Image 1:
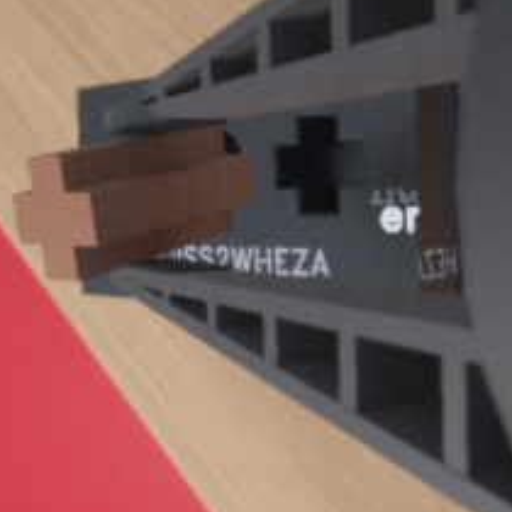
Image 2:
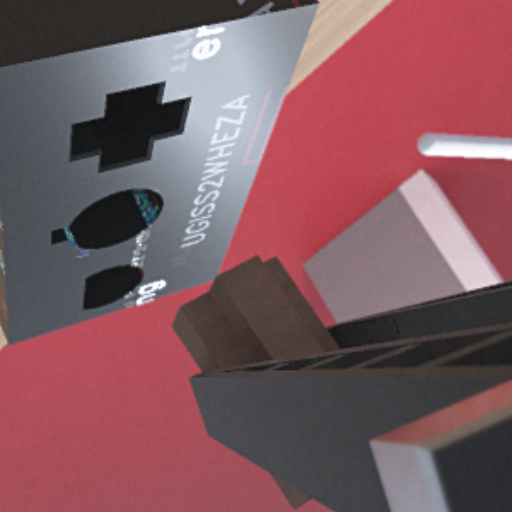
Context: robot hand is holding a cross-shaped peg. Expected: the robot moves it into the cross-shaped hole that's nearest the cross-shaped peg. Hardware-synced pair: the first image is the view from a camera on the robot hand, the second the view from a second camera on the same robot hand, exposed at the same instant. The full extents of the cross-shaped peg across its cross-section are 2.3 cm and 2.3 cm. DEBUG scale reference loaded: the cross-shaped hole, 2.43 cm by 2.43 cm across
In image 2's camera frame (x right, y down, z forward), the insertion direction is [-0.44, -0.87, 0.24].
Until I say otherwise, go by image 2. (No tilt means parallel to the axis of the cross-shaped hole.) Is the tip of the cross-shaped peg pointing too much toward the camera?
Yes
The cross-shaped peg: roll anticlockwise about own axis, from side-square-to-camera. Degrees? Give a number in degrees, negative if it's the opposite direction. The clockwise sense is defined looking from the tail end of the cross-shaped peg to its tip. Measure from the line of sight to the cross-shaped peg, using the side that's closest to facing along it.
-24
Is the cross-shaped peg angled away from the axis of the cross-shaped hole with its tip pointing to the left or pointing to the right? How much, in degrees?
left, 8 degrees
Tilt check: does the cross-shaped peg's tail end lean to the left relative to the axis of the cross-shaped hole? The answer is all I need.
no
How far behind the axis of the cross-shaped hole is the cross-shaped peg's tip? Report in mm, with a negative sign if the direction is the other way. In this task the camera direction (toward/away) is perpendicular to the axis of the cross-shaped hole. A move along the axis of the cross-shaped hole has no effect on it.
3.0
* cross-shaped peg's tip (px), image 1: [211, 178]
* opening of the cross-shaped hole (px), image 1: [317, 164]
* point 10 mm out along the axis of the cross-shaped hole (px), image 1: [294, 163]
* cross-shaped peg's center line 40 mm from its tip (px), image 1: [66, 215]
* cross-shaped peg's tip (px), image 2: [223, 290]
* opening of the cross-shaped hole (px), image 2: [130, 129]
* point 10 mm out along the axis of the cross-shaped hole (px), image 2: [149, 169]
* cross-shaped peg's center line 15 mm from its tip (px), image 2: [265, 353]
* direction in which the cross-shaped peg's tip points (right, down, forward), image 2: [-0.56, -0.82, 0.11]
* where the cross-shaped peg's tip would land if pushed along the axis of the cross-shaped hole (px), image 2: [144, 131]
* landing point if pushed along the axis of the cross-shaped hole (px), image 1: [311, 178]
